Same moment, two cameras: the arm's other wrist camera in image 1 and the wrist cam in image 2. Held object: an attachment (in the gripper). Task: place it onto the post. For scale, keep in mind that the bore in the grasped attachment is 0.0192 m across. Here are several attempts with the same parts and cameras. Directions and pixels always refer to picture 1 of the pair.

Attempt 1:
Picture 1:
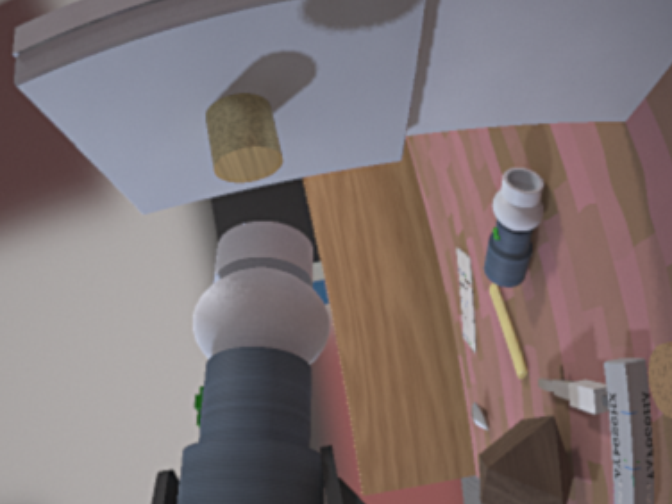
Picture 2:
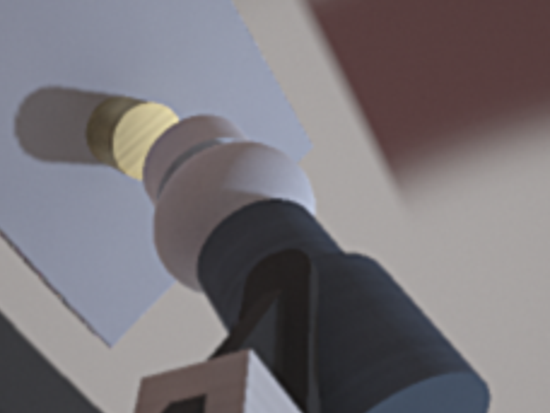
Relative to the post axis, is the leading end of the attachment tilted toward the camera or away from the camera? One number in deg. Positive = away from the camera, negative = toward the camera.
16.5

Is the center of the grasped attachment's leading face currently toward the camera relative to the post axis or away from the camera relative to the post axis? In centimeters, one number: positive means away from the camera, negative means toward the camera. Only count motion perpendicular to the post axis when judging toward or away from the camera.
-0.2

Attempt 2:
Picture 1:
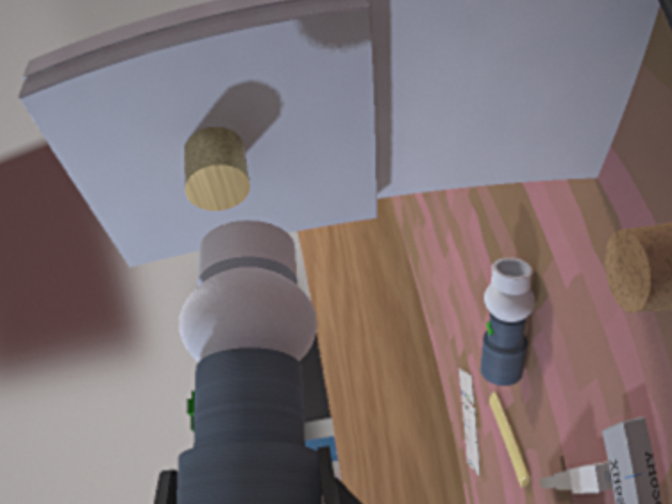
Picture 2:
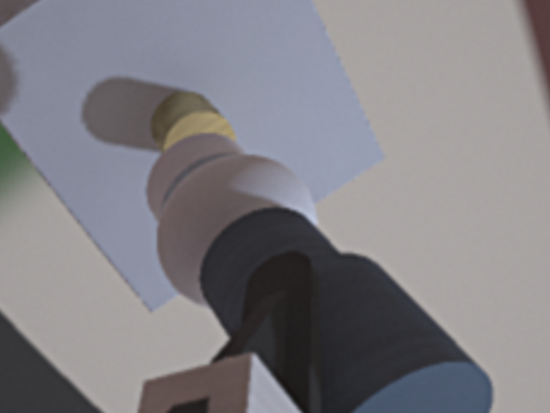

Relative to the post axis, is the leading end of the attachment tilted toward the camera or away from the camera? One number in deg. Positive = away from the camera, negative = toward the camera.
-3.4

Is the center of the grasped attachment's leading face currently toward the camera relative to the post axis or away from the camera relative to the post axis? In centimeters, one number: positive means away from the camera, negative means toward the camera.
-0.6

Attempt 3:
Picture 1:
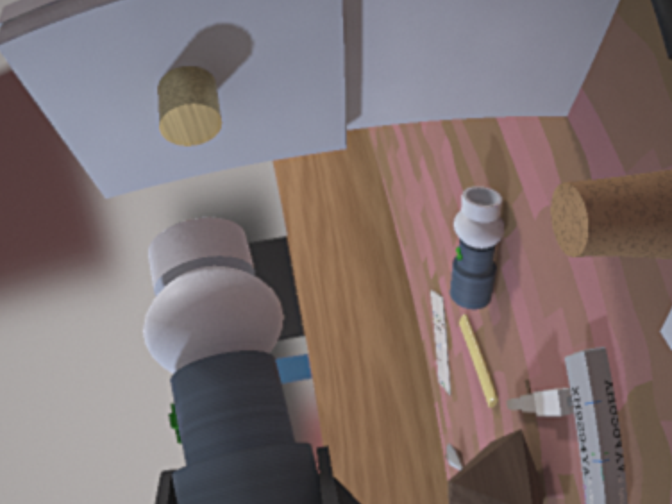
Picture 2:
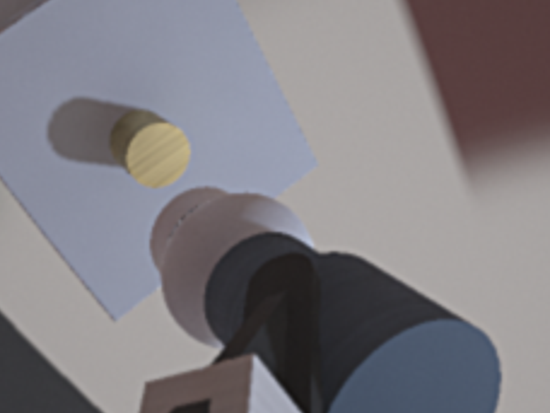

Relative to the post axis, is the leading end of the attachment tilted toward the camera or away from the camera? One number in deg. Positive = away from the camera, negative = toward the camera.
0.9

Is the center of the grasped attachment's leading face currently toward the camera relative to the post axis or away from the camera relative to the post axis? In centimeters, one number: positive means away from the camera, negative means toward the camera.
-0.8

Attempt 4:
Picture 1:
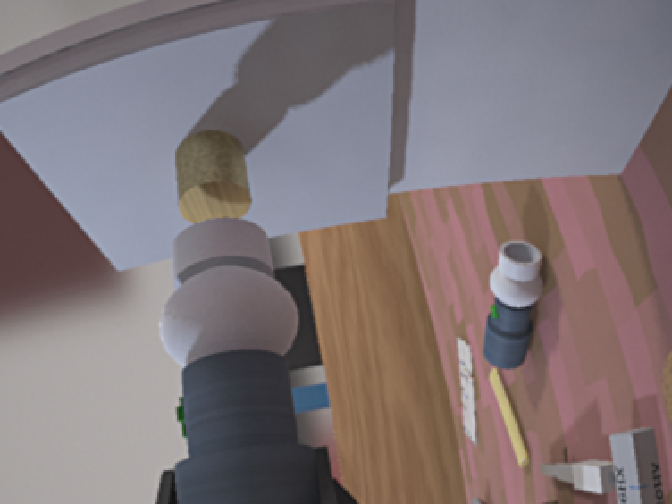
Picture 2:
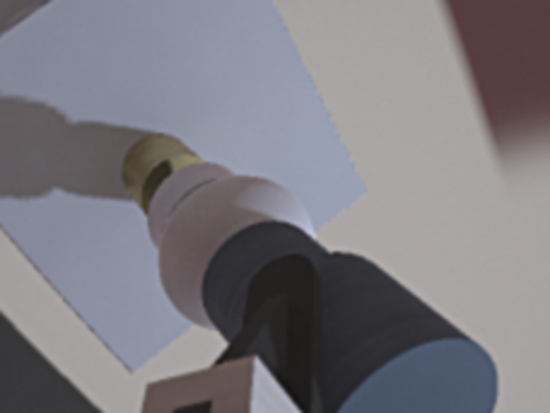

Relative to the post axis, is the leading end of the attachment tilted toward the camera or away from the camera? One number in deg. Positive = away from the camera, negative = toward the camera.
0.0

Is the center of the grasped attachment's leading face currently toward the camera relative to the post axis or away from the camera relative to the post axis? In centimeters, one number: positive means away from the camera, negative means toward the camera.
0.0
